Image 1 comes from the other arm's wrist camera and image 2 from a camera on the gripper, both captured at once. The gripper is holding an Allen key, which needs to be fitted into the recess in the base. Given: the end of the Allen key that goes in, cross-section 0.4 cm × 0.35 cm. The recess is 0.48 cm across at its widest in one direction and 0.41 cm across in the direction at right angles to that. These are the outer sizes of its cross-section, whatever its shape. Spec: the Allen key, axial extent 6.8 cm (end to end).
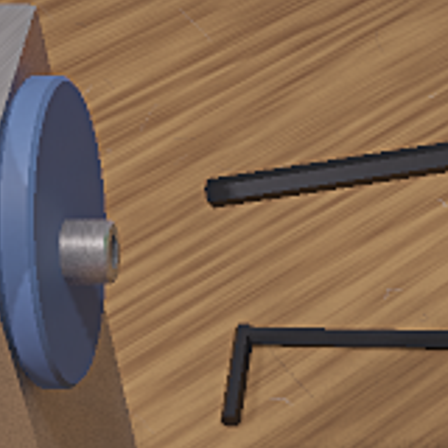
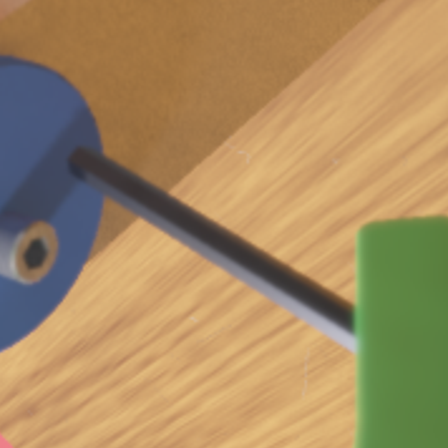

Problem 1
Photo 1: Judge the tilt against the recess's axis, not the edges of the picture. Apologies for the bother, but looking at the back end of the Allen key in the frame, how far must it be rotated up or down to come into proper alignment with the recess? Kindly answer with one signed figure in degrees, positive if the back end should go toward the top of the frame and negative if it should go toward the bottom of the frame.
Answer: -9°
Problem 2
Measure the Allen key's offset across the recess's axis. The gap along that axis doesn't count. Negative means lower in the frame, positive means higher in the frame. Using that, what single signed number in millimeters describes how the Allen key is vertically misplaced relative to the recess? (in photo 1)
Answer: +7.7 mm
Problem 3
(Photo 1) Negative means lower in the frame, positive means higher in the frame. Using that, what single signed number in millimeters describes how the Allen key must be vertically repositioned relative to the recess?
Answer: -7.7 mm
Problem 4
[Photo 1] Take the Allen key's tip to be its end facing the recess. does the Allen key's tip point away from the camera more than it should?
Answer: yes
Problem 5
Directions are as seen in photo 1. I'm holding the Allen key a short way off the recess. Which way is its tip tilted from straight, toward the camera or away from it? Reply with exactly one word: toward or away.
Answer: away
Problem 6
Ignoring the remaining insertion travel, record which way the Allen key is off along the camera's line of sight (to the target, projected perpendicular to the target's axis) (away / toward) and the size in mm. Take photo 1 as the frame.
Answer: Away, 13.6 mm
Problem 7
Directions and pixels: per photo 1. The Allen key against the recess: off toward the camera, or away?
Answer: away
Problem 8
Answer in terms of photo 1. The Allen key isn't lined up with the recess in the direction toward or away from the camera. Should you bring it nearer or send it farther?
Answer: Nearer
